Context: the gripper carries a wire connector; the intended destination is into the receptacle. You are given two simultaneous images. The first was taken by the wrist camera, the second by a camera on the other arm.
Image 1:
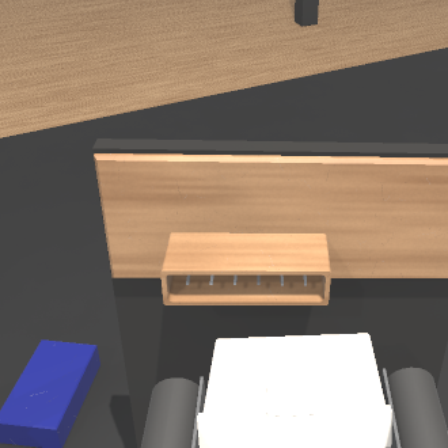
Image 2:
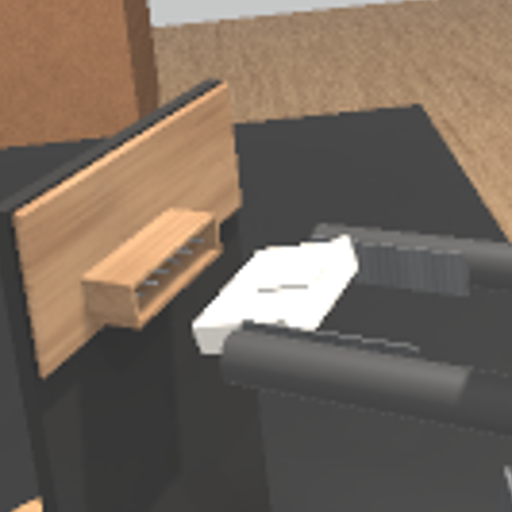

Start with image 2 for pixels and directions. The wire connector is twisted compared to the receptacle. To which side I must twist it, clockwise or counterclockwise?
Clockwise
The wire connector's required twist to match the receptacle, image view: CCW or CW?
CW
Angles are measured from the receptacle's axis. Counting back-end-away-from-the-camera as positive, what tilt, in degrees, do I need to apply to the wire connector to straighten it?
8 degrees
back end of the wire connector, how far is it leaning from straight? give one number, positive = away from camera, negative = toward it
-8°
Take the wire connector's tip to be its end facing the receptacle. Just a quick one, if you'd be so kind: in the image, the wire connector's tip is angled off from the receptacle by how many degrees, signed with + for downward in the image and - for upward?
+11°
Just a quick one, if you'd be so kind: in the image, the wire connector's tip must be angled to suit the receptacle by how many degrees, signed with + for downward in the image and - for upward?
-11°
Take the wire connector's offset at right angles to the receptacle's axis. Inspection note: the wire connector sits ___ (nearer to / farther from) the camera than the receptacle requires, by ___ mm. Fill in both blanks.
Farther from, 18 mm
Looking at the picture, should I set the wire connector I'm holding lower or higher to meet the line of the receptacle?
higher
